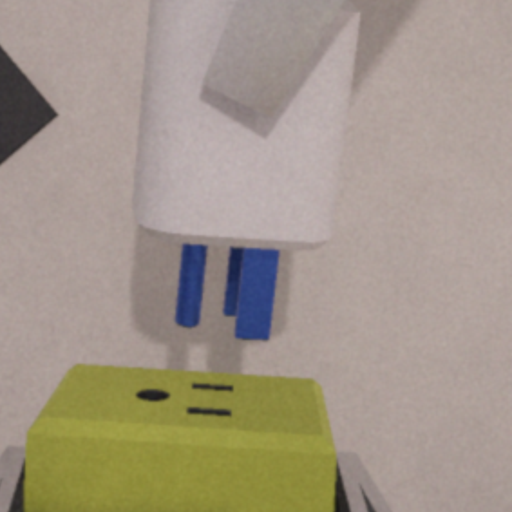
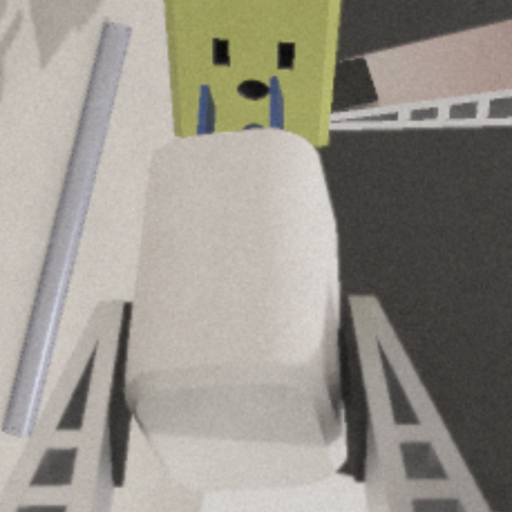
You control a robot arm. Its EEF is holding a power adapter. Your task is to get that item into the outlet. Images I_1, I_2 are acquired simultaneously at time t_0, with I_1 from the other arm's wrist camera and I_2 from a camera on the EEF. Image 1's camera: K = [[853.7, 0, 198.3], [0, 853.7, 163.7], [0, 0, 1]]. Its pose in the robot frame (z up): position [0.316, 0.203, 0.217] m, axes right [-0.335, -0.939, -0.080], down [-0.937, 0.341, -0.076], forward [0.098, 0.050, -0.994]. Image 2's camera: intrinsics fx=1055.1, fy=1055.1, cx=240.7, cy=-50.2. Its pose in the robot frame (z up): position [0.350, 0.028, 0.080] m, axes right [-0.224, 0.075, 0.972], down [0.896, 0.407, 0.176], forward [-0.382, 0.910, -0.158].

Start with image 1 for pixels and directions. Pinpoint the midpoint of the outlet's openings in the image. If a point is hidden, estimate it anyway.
[183, 397]

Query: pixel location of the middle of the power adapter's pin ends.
[218, 326]

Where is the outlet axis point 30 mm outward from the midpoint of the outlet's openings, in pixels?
[190, 240]

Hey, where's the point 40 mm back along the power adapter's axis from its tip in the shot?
[240, 113]

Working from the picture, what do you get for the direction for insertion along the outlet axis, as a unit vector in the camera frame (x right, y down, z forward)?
[-0.04, 0.99, 0.09]

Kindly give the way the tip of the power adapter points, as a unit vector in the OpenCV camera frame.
[-0.10, 0.99, 0.14]

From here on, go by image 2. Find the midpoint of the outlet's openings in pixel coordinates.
[253, 71]

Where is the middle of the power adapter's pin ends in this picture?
[248, 109]

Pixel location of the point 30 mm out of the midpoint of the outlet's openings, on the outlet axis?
[242, 201]

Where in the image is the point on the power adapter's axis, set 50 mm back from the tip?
[240, 364]

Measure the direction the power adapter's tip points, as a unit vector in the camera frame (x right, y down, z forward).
[0.03, -0.65, 0.76]

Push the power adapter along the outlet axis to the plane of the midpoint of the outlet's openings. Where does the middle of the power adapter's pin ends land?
[253, 51]

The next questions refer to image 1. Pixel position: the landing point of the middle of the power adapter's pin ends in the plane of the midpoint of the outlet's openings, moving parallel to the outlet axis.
[214, 398]

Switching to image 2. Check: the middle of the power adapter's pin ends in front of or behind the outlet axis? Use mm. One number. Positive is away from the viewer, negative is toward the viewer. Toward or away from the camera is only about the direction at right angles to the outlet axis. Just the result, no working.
-6

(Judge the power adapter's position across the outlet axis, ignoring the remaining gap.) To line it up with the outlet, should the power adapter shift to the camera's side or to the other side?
the other side

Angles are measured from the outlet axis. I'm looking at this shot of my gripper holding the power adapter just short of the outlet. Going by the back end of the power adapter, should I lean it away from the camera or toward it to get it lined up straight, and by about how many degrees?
Away from the camera, 4°

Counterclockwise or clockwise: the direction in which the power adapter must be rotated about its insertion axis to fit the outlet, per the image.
clockwise

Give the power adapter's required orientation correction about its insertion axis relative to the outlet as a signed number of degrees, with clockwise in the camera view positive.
12°

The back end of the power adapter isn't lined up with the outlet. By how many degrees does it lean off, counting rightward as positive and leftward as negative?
+2°

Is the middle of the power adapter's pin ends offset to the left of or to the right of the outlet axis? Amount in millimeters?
0 mm

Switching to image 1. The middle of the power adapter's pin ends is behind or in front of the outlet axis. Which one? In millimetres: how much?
0 mm

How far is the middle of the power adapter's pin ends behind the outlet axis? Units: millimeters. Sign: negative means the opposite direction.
0
